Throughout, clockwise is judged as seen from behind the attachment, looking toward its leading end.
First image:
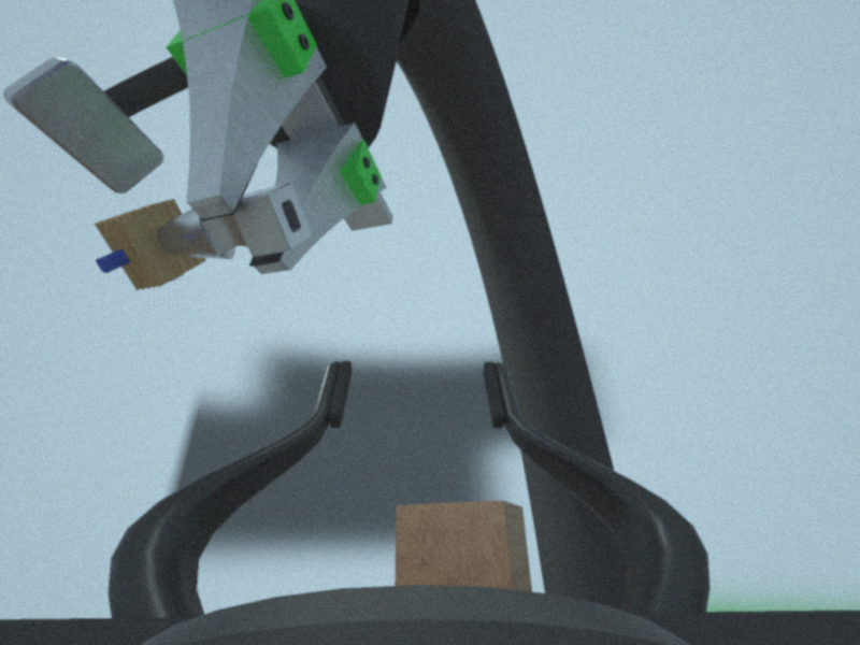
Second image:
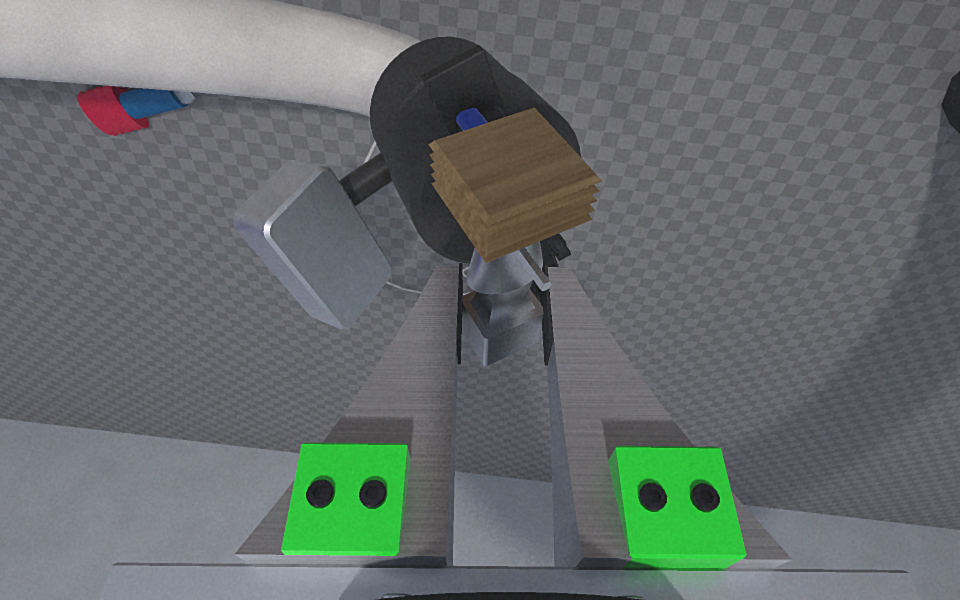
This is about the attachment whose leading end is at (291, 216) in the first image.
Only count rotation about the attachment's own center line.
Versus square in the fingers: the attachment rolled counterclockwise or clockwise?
counterclockwise
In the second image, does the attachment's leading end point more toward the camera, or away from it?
away
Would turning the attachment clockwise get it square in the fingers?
yes
